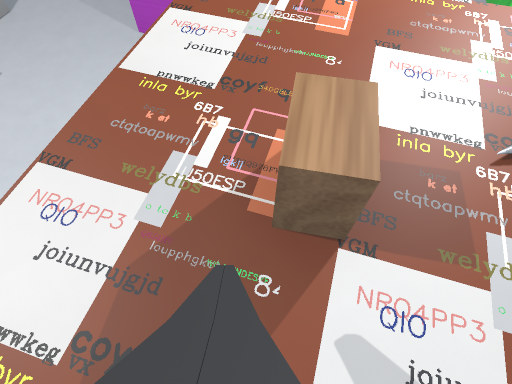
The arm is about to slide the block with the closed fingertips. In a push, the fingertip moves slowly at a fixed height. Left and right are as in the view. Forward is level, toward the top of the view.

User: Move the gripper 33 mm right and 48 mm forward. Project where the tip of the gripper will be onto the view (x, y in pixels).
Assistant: [303, 168]

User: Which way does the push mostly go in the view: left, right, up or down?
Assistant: up

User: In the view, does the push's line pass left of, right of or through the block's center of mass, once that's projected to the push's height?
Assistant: Through it

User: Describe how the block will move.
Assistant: It slides along with almost no turn.

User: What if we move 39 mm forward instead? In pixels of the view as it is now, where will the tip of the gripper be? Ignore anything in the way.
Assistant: [229, 185]
